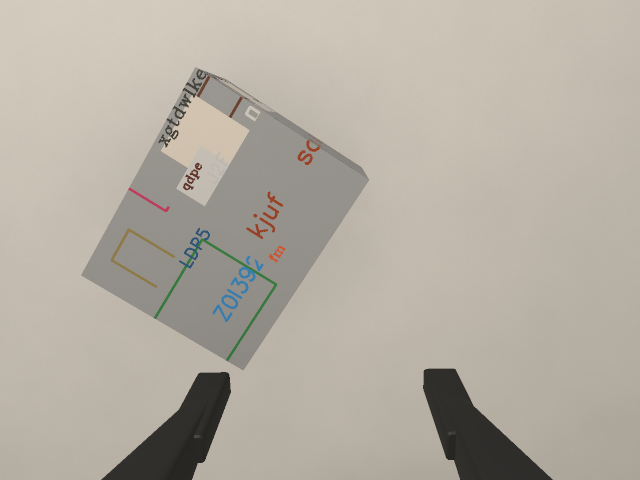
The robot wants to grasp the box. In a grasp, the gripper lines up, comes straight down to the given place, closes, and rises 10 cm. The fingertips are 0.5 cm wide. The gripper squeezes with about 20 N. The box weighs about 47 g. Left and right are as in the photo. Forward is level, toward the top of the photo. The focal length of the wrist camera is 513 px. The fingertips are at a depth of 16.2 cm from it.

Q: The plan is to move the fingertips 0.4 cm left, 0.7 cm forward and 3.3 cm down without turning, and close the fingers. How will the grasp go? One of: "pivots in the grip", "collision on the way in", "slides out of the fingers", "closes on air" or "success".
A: collision on the way in
